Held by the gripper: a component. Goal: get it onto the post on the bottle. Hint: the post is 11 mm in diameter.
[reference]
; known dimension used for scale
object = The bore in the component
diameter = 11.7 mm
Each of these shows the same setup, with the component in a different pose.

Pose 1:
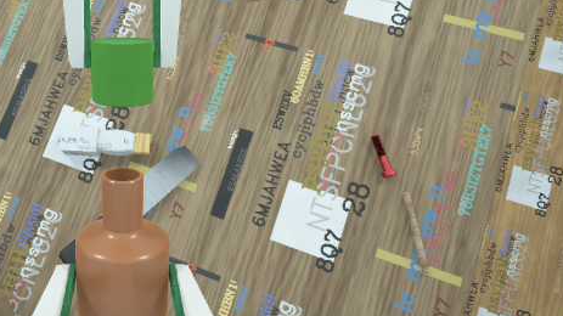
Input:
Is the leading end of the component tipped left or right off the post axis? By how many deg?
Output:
0°

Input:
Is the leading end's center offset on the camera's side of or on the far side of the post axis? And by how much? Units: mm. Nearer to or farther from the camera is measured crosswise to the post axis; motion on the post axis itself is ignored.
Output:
0.0 mm

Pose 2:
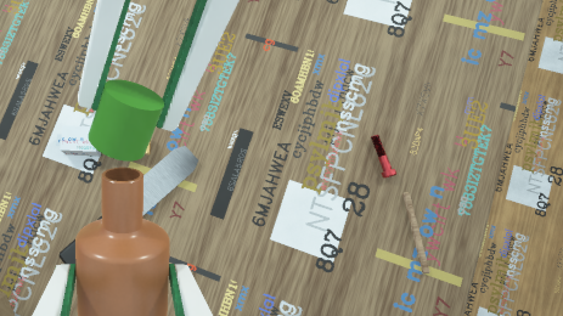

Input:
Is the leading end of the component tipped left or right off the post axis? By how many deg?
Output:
18° left

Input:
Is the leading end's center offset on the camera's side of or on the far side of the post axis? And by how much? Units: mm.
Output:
0.4 mm to the camera's side

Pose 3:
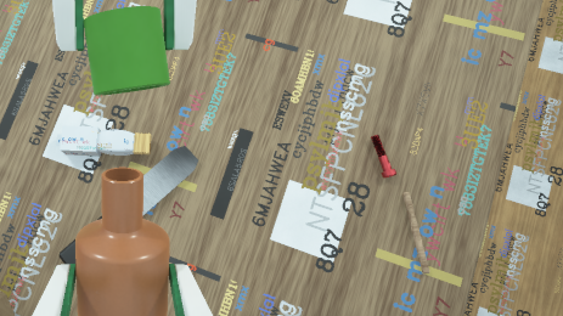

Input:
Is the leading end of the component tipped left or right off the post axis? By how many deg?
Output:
8° right

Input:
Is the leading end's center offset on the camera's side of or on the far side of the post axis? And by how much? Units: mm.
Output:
23.5 mm to the camera's side
